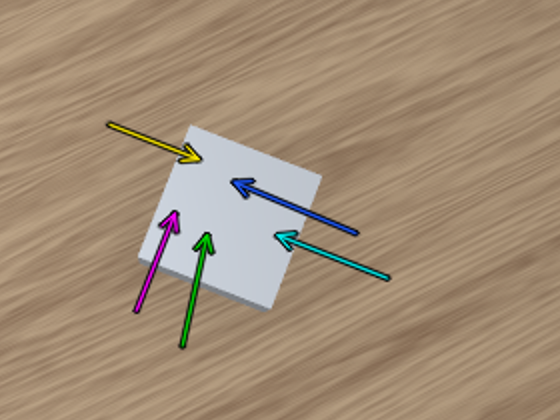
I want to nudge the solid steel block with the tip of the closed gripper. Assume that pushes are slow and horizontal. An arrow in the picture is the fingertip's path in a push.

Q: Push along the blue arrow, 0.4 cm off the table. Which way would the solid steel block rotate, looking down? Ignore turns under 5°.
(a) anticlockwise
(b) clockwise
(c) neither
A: a
